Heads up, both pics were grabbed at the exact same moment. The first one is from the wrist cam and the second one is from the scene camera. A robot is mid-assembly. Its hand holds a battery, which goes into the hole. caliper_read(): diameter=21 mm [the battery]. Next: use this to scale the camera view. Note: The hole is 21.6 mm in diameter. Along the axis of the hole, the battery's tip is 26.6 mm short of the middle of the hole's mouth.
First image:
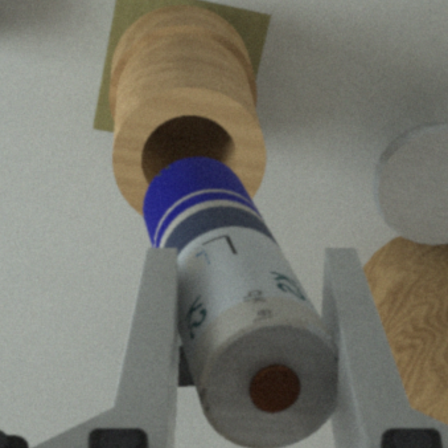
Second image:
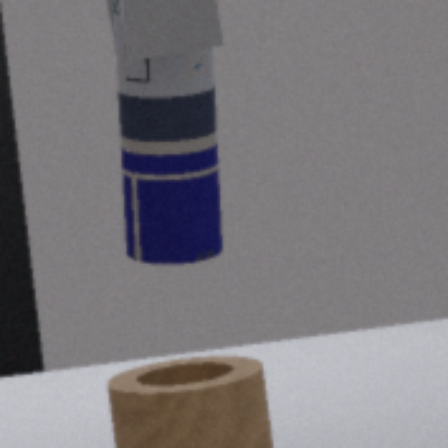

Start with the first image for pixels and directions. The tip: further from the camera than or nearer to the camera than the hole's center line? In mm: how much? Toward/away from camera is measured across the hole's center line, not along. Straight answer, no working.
nearer, 1.1 mm

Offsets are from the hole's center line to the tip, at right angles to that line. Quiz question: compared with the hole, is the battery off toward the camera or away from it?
Toward it

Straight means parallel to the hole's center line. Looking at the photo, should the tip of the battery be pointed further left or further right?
It should be pointed further right.

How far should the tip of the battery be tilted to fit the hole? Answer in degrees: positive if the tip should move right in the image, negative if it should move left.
+7°

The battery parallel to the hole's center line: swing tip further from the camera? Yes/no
no

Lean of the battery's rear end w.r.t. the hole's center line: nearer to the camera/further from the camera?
nearer

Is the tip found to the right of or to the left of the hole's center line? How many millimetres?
right, 0.2 mm

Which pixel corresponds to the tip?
(194, 206)

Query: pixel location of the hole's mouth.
(189, 160)

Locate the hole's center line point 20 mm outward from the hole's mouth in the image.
(193, 197)

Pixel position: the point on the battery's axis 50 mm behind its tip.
(245, 320)

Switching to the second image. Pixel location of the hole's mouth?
(184, 373)

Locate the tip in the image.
(174, 252)

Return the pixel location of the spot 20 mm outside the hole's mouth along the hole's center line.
(173, 283)

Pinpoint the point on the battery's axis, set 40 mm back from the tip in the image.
(165, 72)

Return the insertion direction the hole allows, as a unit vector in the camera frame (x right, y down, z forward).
[0.13, 0.99, 0.02]

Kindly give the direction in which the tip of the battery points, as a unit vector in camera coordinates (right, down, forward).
[0.06, 0.99, 0.13]

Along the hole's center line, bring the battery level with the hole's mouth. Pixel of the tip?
(190, 373)

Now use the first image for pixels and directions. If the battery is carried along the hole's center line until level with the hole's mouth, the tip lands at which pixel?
(189, 155)

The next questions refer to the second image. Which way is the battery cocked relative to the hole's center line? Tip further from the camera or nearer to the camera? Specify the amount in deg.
further, 6°

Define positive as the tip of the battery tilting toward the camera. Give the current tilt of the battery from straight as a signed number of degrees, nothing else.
-6
